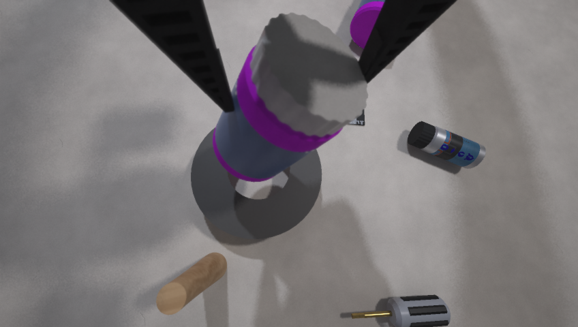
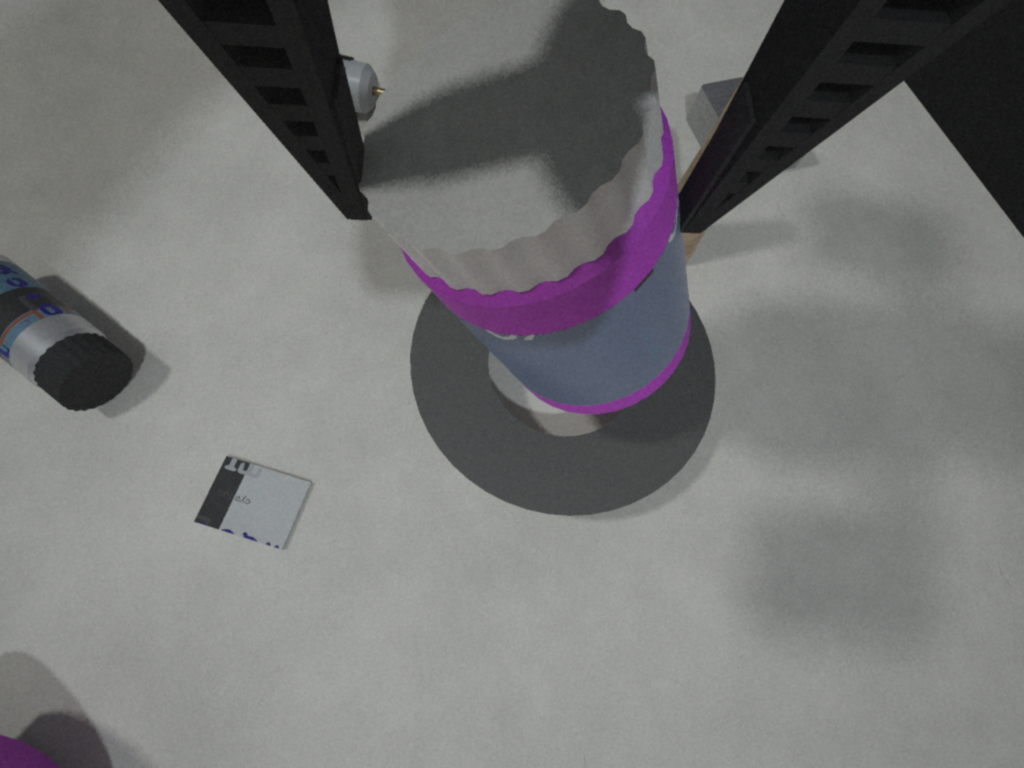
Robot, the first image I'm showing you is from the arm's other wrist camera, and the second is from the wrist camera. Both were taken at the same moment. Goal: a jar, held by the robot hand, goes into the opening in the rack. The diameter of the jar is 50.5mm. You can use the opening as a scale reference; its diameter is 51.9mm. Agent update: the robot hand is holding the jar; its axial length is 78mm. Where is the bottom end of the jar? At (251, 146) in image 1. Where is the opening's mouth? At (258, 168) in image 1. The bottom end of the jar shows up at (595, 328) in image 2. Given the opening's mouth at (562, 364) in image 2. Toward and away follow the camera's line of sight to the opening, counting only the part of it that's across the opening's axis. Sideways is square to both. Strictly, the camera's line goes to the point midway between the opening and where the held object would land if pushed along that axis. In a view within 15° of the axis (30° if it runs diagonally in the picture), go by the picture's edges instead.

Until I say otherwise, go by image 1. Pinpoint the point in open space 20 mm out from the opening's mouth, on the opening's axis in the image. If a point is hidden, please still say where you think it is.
(257, 161)
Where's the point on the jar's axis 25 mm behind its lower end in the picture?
(266, 129)
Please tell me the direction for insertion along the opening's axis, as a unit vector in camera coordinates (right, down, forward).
[-0.09, 0.27, 0.96]
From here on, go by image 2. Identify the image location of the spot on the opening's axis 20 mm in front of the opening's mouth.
(573, 340)
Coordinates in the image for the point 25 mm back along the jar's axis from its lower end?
(574, 285)
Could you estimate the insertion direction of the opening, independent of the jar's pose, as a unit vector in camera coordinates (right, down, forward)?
[-0.08, 0.34, 0.94]
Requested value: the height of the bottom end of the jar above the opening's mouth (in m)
0.0397 m
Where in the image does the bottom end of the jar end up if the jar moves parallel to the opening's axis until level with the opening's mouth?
(570, 378)
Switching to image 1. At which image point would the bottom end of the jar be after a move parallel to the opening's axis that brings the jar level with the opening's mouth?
(254, 162)
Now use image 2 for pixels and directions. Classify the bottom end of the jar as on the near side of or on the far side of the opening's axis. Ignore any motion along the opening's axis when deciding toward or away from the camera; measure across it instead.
near side
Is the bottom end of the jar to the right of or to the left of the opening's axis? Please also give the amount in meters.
right, 0.0045 m
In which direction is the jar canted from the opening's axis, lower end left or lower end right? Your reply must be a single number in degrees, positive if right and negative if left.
22
